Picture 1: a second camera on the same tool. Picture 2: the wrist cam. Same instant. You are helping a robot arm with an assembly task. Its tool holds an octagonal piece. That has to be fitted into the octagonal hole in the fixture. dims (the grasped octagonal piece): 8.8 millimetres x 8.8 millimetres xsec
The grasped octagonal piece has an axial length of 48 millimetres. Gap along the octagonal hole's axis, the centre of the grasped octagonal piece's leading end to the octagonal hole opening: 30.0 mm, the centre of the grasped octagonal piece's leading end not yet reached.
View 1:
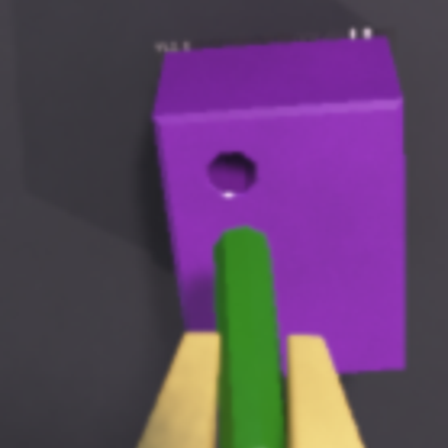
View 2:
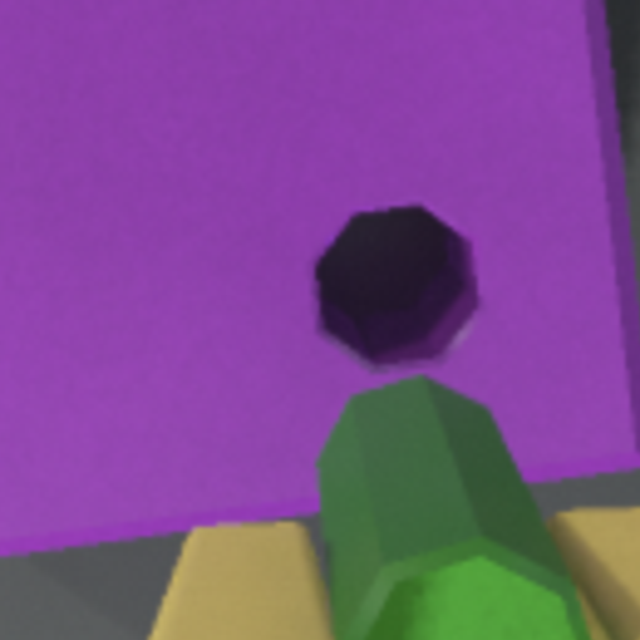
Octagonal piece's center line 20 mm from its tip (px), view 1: [247, 329]
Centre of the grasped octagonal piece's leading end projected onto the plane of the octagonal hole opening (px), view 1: [244, 156]
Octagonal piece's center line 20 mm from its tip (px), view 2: [432, 535]
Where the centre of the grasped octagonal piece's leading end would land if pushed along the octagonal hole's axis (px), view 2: [359, 354]
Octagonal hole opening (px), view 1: [232, 174]
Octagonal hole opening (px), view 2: [397, 286]
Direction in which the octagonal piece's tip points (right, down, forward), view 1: [-0.06, -0.58, 0.81]
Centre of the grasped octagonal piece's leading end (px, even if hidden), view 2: [412, 467]
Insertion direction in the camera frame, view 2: [0.07, -0.20, 0.98]

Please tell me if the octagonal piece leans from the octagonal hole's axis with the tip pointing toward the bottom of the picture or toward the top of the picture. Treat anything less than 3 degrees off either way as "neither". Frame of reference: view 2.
Down

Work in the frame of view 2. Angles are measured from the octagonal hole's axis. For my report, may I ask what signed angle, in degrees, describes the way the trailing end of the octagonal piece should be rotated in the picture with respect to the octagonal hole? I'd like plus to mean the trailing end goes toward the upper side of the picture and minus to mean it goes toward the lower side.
-4°

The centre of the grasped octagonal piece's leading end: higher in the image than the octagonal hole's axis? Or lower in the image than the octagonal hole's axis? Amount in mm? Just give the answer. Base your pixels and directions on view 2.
4 mm lower

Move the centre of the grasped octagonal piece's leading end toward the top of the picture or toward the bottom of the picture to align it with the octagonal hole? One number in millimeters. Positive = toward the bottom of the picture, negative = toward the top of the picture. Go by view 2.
-4
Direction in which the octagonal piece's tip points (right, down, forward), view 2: [0.13, -0.13, 0.98]
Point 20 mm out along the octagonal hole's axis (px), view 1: [229, 232]
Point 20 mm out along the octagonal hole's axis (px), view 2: [435, 350]

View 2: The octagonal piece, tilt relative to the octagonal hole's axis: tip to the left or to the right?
Right

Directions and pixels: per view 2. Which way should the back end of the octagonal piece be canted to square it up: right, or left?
It should be canted right.
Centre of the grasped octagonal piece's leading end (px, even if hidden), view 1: [241, 246]
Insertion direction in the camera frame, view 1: [-0.01, -0.52, 0.85]

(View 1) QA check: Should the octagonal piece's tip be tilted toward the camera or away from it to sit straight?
The tip should be tilted 4° away from the camera.

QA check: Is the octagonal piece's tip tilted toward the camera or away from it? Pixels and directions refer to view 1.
The tip is tilted 4° toward the camera.
